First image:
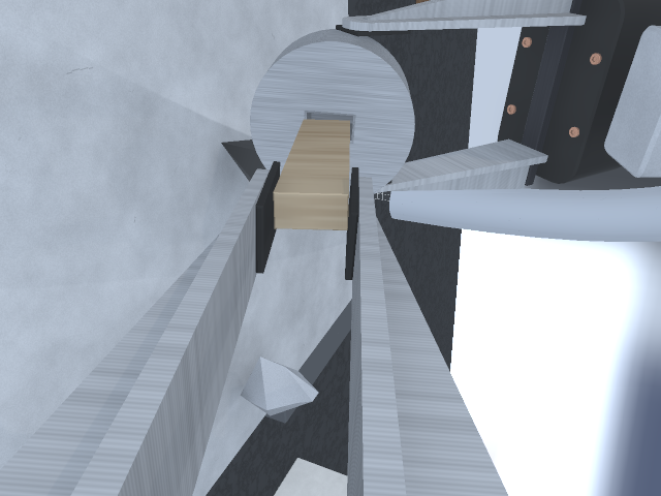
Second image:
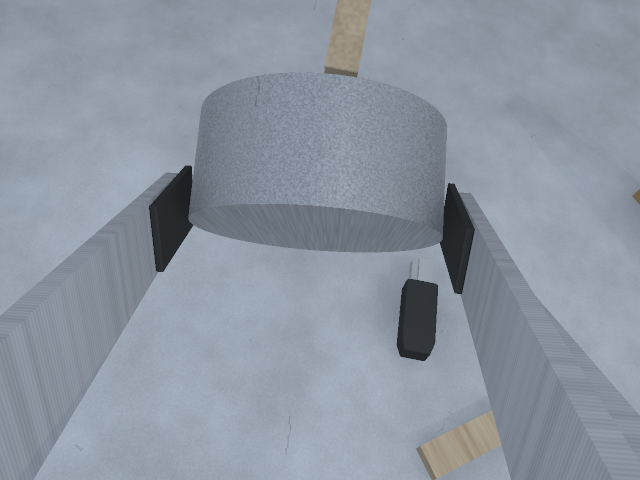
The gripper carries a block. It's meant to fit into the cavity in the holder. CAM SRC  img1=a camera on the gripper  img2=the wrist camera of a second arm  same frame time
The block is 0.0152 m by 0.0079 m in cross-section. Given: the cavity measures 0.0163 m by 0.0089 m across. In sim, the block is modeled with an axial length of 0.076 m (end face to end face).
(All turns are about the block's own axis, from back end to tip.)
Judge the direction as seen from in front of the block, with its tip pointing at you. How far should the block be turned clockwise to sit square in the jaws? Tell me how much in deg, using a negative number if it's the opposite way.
-3
